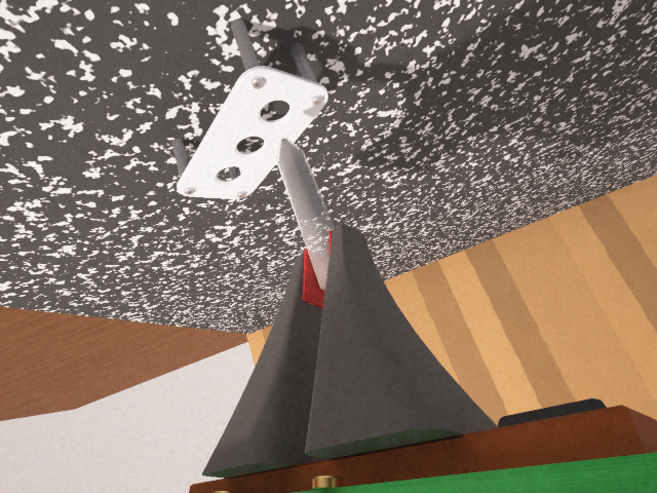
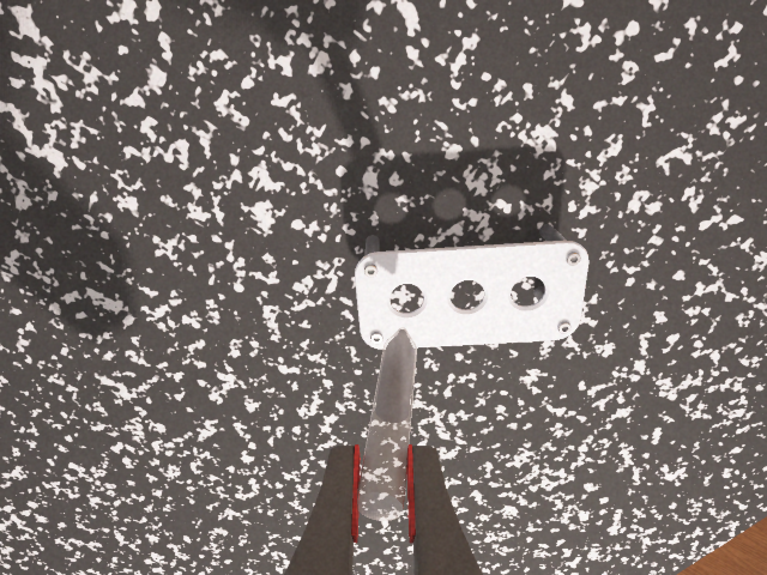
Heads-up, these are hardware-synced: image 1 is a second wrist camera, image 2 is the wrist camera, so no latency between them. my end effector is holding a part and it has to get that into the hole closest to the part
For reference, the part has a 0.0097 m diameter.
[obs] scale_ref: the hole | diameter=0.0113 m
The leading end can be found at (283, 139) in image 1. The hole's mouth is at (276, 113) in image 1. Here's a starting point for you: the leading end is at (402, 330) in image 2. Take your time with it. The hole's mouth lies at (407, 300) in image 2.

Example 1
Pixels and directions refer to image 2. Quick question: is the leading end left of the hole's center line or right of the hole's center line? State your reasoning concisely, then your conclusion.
Leading end at (402, 330), hole at (407, 300)
Gap along the axis ≈ 14.0 mm
Pushed straight in, it lands at (401, 307)
Its miss has a component of 6.5 px left
Scale that way ≈ 3.03 px/mm
Offset = 6.5 / 3.03 = 2.1 mm
=> left

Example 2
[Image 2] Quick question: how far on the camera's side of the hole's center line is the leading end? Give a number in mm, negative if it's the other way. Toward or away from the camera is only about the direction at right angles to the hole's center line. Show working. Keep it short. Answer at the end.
Image 2: leading end at (402, 330), hole at (407, 300)
Image 1: leading end at (283, 139), hole at (276, 113)
Let g be the gap along the axis, d the offset away from image 2's camera, and s the offset to the right in image 2
s ≈ -2.1 mm
In image 2 it looks 9.0 mm out along the axis: 0.47 g + 0.88 d + 0.01 s = 9.0
In image 1 it looks 8.7 mm out along the axis: 0.78 g - 0.43 d + 0.46 s = 8.7
Solving: g = 13.9 mm, d = 2.8 mm
=> -2.8

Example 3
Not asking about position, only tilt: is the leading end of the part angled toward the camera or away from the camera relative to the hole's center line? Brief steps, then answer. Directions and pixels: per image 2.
If it were straight, the part would be seen about 32° from end-on
It's seen about 38° from end-on
Its tail end leans 38 - 32 = 6° away from the camera, so its leading end points toward the camera
=> toward

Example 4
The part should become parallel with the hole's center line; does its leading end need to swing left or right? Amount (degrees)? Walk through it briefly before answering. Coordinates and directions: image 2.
Leading end at (402, 330)
50 mm back along its center line: (383, 475)
If it were straight, that would be at (411, 458)
The difference has a component of 30.4 px left
At about 4.77 px/mm, that's 30.4 / 4.77 = 6.4 mm
Its tail end leans asin(6.4 / 50) = 7° that way, so its leading end points right
=> left, 7°
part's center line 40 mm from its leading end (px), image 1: (318, 232)
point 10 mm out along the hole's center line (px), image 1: (283, 135)
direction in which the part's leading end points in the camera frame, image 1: [-0.31, -0.82, 0.47]
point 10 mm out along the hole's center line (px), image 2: (408, 315)
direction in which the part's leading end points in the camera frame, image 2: [0.12, -0.54, 0.83]
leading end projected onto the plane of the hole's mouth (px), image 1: (272, 107)
